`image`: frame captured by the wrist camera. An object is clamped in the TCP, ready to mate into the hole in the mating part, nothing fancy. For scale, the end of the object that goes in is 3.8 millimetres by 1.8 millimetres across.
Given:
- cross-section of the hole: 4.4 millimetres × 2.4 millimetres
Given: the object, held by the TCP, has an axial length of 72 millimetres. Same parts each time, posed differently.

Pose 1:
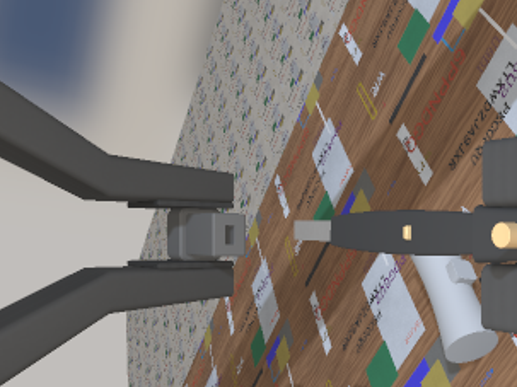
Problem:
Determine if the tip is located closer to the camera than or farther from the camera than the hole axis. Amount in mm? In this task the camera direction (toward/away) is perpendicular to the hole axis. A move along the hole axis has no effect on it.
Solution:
1 mm farther
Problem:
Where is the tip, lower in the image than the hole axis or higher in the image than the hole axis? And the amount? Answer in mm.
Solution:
1 mm higher
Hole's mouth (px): [230, 234]
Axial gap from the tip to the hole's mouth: 28 mm

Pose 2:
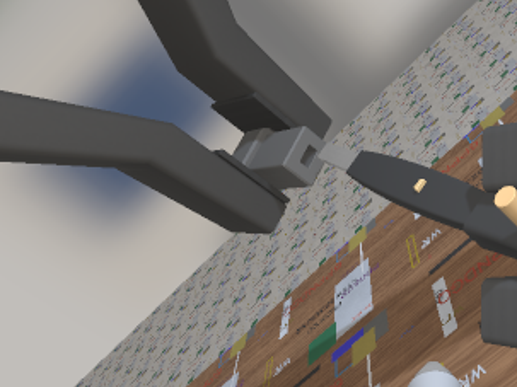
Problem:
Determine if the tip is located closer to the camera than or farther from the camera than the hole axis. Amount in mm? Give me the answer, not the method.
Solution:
2 mm farther
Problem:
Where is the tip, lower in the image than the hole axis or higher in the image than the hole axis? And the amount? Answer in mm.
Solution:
0 mm
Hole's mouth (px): [308, 156]
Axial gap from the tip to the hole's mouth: 3 mm

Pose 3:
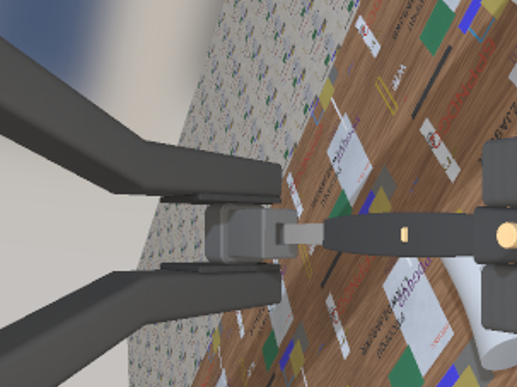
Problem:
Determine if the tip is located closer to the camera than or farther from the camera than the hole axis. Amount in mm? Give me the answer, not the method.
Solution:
0 mm
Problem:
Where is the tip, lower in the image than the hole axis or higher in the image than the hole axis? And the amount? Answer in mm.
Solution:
0 mm
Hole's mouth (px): [281, 233]
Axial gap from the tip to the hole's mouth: 3 mm

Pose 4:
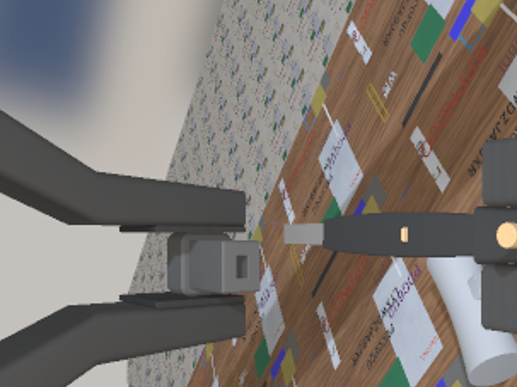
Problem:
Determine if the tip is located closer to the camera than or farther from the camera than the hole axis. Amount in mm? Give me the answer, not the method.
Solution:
8 mm farther
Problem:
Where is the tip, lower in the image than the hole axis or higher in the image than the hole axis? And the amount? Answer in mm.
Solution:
7 mm higher
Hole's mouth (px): [242, 266]
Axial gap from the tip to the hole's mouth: 3 mm

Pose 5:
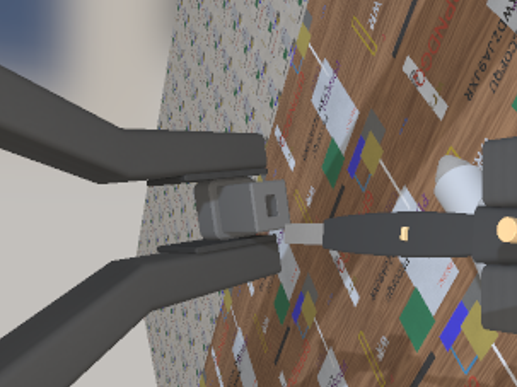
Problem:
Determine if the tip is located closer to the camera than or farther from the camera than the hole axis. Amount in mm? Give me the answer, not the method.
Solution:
1 mm farther
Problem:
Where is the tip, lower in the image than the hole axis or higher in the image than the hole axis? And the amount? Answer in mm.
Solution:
6 mm lower
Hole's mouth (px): [271, 205]
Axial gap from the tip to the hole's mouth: 4 mm

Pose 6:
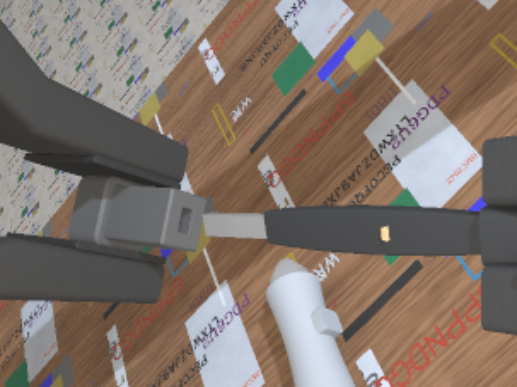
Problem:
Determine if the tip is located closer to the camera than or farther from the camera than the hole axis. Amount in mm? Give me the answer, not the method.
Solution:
1 mm farther
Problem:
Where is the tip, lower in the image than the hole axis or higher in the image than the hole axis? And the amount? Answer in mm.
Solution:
0 mm
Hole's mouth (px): [185, 220]
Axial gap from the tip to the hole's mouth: 4 mm

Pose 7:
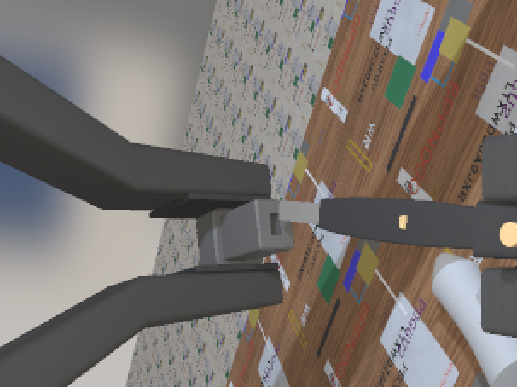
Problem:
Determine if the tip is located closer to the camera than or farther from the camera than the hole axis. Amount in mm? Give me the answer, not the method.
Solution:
1 mm farther
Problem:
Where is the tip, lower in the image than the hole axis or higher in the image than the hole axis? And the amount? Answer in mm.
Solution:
2 mm higher
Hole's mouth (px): [276, 223]
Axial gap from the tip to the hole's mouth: 3 mm
